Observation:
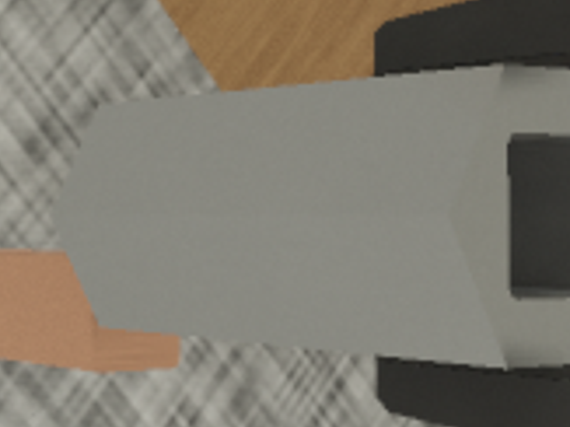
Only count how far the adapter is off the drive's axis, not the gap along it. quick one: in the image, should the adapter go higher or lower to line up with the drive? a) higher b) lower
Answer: b
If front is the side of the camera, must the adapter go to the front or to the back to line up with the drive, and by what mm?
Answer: To the back, 0.9 mm.
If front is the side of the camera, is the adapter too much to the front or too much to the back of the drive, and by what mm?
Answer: Too much to the front, 0.9 mm.
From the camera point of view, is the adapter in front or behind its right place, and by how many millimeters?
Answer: In front, 0.9 mm
